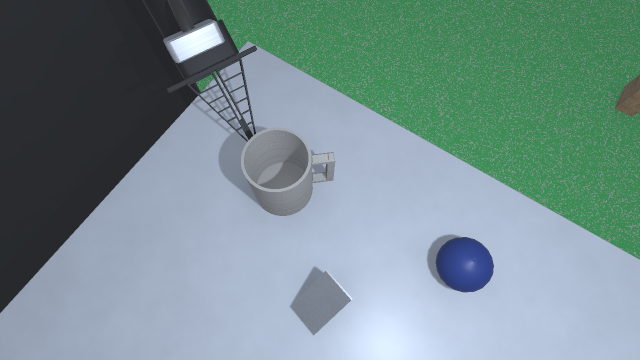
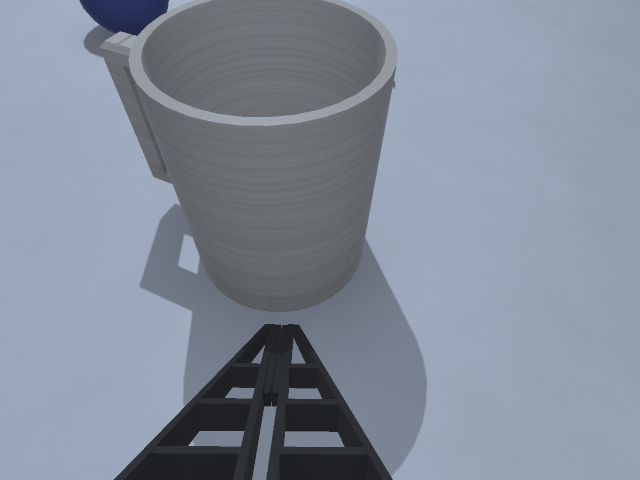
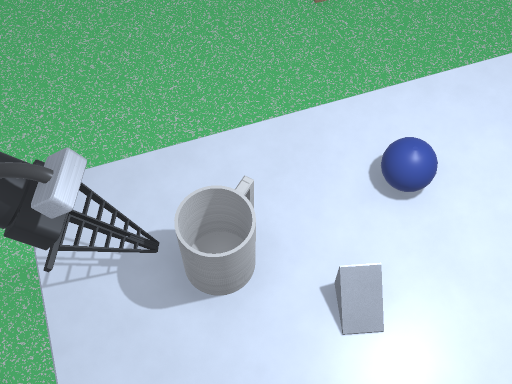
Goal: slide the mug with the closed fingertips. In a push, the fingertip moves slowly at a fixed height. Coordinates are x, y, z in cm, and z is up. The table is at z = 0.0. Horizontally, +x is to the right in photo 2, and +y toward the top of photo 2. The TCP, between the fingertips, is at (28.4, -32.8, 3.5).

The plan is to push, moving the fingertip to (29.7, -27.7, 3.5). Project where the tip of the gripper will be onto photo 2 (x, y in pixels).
(320, 215)

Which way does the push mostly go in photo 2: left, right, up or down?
up

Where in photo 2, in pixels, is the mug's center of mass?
(264, 173)

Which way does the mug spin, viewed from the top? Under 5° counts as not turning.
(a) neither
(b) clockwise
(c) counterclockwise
c

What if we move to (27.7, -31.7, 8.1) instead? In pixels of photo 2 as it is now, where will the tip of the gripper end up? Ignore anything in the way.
(246, 216)

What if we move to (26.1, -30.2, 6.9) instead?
(206, 205)

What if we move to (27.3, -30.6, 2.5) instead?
(256, 290)
